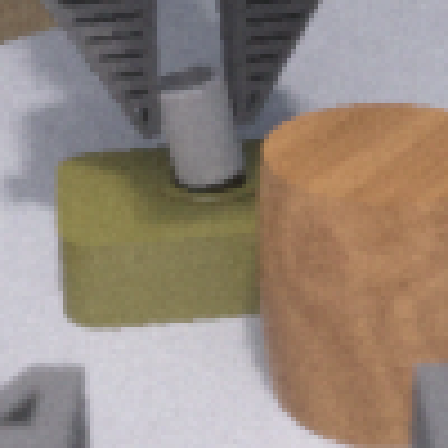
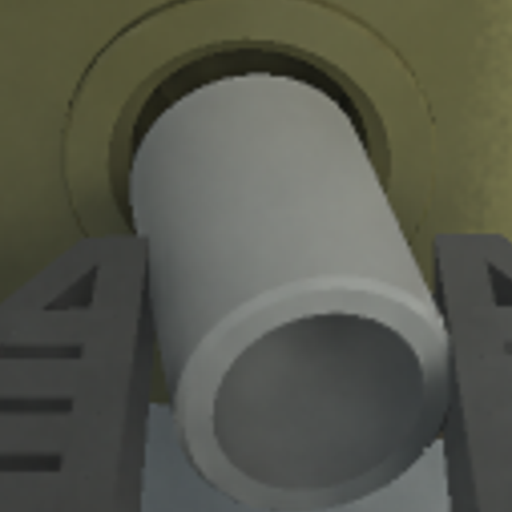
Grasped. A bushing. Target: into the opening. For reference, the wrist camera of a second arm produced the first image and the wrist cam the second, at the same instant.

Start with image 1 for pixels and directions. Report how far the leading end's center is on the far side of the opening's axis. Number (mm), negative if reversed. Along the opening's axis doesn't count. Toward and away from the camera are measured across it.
0

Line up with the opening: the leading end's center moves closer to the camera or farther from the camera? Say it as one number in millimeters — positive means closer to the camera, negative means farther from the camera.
0

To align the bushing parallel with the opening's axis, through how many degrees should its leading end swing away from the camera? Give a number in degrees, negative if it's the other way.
-1

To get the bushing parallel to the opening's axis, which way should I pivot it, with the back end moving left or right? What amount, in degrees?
Right, 11°

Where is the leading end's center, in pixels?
(210, 168)

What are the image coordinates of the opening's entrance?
(210, 174)

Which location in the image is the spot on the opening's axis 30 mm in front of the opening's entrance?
(206, 67)

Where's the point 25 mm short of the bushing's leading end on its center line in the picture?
(188, 82)

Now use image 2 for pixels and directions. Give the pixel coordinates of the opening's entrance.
(249, 166)

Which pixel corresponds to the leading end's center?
(247, 179)

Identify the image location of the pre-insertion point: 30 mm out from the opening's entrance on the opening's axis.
(241, 424)

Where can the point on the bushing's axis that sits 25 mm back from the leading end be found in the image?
(316, 393)

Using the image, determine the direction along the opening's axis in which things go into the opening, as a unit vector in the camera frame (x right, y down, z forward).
[0.01, -0.34, 0.94]

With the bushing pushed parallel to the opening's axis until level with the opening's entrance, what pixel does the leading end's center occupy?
(247, 166)

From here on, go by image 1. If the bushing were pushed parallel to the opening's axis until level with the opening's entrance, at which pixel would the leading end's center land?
(210, 174)

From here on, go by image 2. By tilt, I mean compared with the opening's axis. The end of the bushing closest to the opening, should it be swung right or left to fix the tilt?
It should be swung right.

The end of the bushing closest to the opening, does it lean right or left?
It leans left.
